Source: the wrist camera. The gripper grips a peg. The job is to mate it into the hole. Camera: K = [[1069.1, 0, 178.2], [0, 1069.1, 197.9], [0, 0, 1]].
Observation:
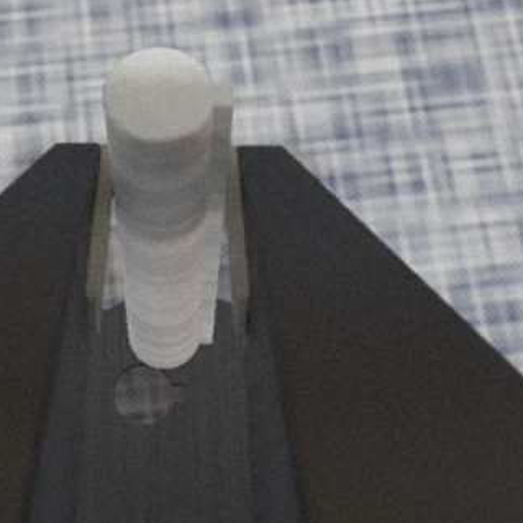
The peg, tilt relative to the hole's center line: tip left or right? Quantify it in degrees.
right, 1°
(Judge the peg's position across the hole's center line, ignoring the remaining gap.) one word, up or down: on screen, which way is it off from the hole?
up
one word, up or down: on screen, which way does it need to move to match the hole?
down
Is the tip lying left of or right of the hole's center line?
right
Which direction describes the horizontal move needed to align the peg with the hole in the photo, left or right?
Left
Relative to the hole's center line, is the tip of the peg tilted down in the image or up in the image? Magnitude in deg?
down, 6°
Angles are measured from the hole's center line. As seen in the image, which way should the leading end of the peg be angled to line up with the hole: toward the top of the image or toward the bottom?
top
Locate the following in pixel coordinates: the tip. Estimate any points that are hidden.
x=164, y=334
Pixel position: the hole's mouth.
x=143, y=393
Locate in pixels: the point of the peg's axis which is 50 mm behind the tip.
x=161, y=195
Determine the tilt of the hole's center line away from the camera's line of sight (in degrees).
11°
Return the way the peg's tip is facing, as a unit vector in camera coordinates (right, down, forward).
[0.00, 0.46, 0.89]
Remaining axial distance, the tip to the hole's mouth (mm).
Can't tell exactly from nearly end-on: roughly 36 to 59 mm. A side view would settle it.
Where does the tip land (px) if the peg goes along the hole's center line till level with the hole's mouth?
x=164, y=390
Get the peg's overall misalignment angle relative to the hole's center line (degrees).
6°
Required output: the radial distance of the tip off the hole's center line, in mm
4 mm
